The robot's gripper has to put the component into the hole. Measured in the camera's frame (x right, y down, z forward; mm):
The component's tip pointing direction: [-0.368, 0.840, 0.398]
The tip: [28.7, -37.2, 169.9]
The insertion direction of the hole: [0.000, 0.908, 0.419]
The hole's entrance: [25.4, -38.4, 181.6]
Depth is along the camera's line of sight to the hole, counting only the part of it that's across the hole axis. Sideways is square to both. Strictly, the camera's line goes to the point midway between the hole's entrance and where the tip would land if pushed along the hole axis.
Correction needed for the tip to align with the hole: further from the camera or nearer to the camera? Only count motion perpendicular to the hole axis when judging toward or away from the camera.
further

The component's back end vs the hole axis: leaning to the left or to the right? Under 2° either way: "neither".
right

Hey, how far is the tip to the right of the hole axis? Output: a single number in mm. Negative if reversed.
5
